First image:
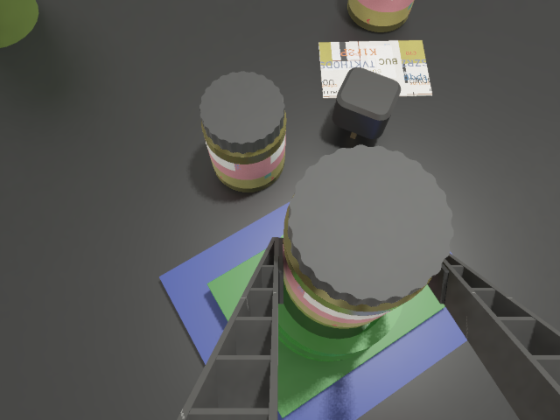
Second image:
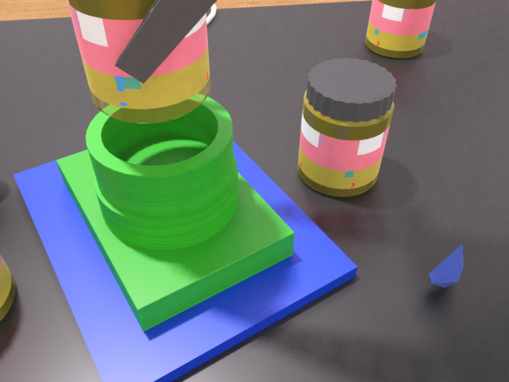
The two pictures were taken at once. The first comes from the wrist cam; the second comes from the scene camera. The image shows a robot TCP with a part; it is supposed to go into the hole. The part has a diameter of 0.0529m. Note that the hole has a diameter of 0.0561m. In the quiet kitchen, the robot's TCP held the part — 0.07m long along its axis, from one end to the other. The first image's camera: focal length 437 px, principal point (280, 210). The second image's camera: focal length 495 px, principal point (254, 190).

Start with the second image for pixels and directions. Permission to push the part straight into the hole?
Yes. It's lined up and straight, so guide it straight in.
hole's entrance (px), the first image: (334, 280)
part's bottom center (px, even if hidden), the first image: (340, 269)
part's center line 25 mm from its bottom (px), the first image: (348, 255)
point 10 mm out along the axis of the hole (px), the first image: (337, 276)
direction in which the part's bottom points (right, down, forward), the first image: [0.00, 0.35, 0.94]
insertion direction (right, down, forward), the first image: [-0.01, 0.35, 0.94]
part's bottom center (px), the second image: (152, 91)
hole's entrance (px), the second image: (160, 128)
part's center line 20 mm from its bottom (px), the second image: (146, 51)
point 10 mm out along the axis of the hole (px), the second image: (157, 110)
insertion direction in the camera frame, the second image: [-0.01, 0.73, 0.69]
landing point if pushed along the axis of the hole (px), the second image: (158, 128)
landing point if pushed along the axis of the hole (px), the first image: (334, 278)
